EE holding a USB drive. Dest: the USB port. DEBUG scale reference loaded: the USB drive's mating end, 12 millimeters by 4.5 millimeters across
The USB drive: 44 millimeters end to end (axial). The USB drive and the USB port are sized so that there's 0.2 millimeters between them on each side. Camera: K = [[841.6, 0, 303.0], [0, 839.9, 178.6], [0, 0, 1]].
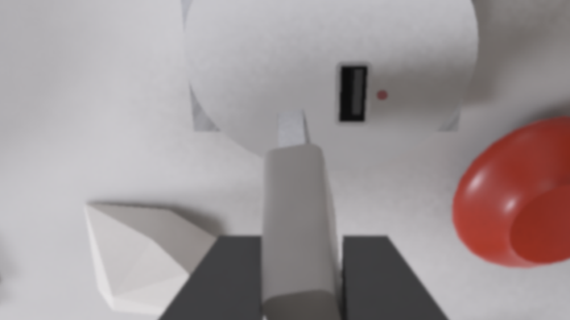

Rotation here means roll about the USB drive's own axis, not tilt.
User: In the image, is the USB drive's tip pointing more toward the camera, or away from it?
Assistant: Away

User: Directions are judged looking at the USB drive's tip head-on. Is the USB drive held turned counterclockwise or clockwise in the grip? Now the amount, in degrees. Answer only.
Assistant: Clockwise, 10°

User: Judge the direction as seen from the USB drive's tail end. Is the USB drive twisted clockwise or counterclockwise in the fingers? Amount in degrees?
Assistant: Counterclockwise, 10°
